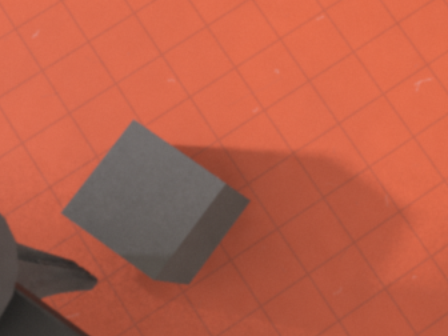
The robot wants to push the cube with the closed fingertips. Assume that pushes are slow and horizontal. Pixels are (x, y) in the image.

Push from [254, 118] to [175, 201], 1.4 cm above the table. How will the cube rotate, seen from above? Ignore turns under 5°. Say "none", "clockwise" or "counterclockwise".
none
